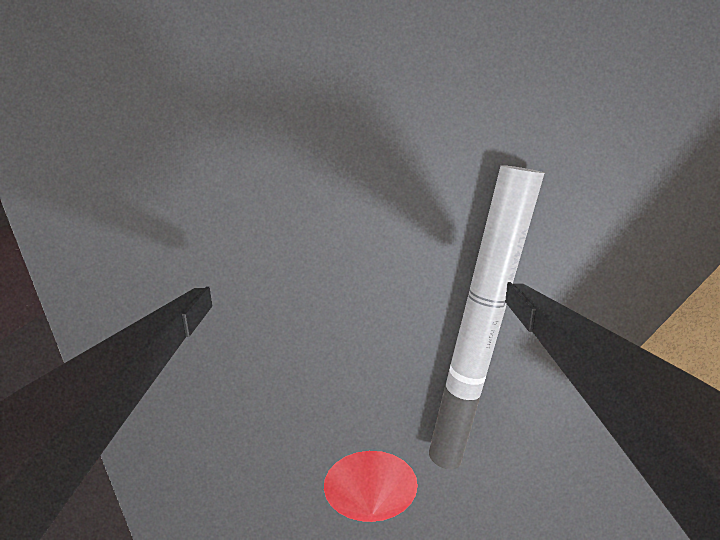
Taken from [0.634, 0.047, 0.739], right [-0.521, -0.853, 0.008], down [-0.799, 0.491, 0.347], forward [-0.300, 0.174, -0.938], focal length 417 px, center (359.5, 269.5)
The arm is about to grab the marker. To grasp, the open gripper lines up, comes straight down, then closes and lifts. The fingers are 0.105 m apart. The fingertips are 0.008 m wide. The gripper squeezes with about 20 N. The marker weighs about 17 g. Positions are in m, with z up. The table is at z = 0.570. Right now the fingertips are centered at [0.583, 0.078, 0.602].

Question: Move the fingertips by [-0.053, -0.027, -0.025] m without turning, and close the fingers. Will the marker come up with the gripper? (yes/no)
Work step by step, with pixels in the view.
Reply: Open fingertips: [354, 337] and [593, 333]
Their height above the table: 0.008 m
Way in: clear.
The fingers overlap it by 0.009 m from their tips.
Width at the pads: 0.016 m
Once gripped, the pads press on it about 10° from head-on.
Weight: about 17 g
Center of mass: [478, 332], 0.002 m horizontally from the middle of where it's gripped
The pads can hold that.
Answer: yes

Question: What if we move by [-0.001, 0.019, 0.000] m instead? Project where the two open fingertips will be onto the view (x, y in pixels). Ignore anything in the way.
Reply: [172, 323] and [459, 319]
